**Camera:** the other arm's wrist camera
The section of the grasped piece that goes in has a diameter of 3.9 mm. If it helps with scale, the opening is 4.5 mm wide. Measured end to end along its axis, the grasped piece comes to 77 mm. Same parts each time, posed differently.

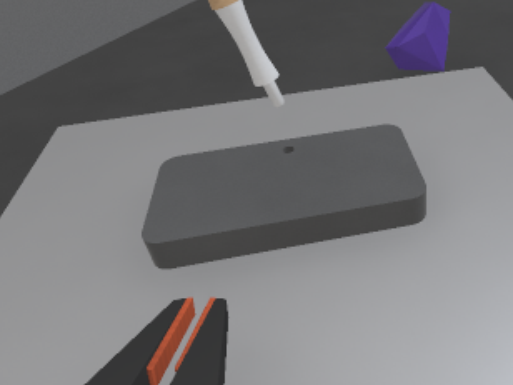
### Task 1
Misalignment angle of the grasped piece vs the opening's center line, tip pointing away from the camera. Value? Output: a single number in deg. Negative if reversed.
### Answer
-5

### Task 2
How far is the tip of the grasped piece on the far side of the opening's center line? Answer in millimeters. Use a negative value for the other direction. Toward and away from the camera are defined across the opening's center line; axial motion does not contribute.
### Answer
-10

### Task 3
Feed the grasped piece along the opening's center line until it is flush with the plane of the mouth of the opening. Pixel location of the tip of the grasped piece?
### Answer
(291, 164)

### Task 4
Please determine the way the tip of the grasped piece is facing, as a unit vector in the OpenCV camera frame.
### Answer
[0.33, 0.79, 0.52]

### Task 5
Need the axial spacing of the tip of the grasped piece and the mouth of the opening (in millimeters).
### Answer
25 mm

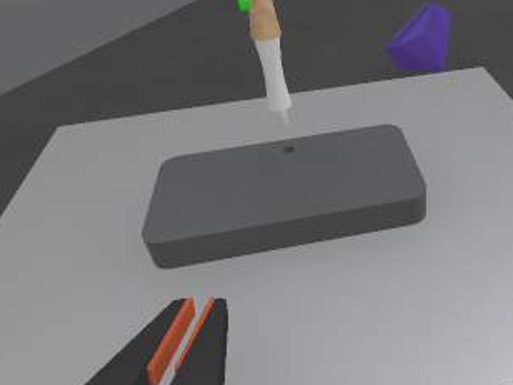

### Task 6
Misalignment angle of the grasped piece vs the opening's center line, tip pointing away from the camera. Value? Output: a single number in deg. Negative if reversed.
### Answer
0

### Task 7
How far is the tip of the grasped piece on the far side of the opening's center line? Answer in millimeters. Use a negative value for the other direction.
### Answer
0

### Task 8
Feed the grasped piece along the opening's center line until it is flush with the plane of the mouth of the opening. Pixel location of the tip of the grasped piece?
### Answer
(288, 149)

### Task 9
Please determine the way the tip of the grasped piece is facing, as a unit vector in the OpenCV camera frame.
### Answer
[0.05, 0.82, 0.57]

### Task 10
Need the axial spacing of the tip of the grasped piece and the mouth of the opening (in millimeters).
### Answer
9 mm

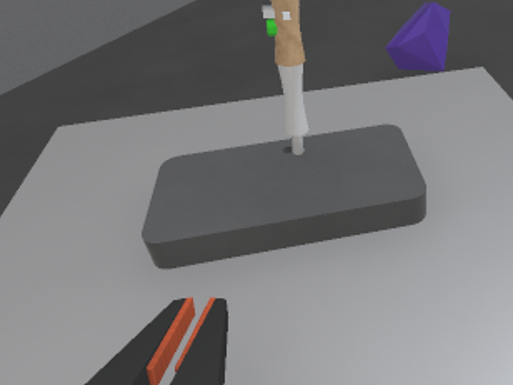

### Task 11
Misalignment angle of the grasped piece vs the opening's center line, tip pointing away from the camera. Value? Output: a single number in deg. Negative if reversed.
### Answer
-1

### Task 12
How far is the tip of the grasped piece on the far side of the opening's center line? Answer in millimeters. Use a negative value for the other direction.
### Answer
-7

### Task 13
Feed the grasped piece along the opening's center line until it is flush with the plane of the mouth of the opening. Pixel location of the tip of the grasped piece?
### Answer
(299, 158)

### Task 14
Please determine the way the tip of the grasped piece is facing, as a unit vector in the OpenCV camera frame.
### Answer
[-0.01, 0.84, 0.55]

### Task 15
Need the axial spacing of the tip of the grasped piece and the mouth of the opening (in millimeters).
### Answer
3 mm

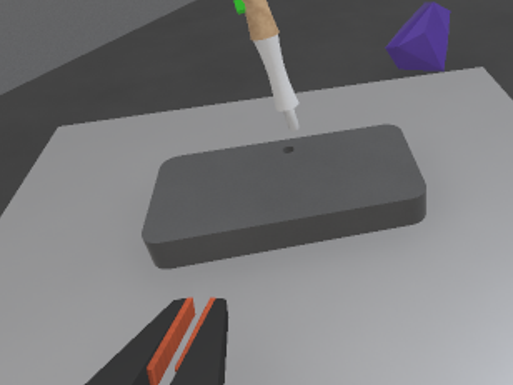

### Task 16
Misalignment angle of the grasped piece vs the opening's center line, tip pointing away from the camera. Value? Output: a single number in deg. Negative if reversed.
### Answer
-8

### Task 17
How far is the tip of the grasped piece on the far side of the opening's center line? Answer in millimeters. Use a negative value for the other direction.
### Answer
0

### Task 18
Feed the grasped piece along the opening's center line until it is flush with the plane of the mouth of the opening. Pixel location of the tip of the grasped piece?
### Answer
(297, 147)

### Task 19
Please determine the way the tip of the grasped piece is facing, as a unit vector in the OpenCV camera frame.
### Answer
[0.20, 0.86, 0.46]

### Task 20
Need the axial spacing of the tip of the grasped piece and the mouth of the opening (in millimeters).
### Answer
8 mm

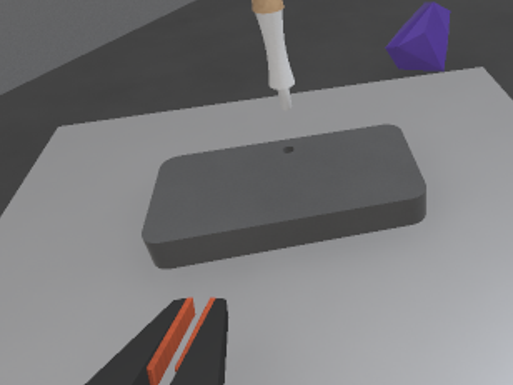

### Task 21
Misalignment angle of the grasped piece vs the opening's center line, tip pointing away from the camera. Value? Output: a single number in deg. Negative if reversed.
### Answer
0

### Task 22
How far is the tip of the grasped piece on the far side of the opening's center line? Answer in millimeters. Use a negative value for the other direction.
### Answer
-2

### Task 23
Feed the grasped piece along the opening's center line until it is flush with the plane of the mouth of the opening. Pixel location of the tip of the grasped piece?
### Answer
(294, 152)

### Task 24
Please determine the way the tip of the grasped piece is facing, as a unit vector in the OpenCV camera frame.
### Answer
[0.05, 0.82, 0.57]

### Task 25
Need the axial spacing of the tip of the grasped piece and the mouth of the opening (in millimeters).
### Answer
19 mm

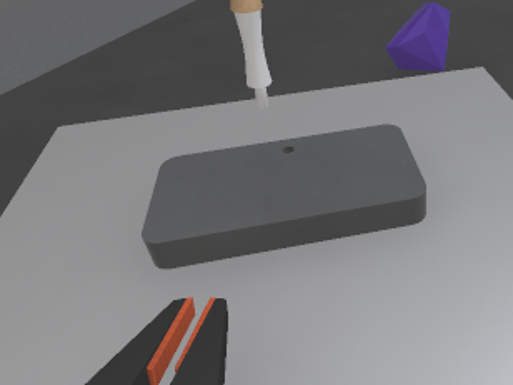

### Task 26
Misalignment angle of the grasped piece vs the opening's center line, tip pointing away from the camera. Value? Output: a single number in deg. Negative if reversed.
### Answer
1

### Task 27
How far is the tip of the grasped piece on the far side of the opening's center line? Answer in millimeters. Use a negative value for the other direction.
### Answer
2

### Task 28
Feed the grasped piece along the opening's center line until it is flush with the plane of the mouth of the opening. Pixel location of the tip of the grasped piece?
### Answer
(272, 150)

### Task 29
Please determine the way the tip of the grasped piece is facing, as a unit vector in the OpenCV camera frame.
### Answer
[0.01, 0.82, 0.57]

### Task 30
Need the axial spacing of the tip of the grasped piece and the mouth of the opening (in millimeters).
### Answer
19 mm

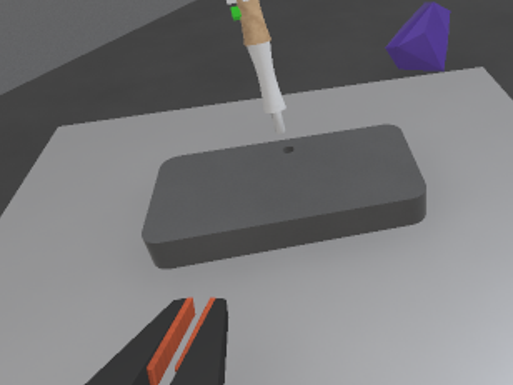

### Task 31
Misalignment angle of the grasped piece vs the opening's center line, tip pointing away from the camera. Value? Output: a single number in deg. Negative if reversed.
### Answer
-12

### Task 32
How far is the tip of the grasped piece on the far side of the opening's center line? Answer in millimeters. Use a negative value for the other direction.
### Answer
10

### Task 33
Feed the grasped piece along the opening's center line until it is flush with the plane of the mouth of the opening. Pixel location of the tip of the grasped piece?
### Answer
(281, 136)

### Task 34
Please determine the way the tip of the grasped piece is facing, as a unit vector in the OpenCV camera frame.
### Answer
[0.15, 0.90, 0.40]

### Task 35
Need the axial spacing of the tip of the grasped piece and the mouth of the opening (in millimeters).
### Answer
2 mm

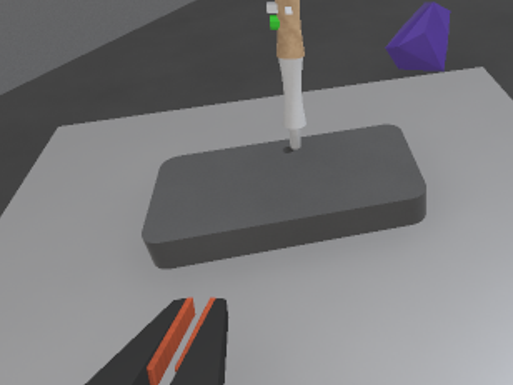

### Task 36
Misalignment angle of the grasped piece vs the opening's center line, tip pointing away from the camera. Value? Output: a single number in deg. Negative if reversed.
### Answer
-6

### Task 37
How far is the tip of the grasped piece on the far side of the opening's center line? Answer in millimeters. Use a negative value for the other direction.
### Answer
0

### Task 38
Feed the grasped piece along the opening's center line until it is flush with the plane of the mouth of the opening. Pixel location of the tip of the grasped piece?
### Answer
(295, 148)

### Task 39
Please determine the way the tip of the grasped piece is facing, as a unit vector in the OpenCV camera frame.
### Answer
[-0.03, 0.88, 0.47]

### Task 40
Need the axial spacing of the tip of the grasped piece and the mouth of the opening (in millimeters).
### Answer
0 mm
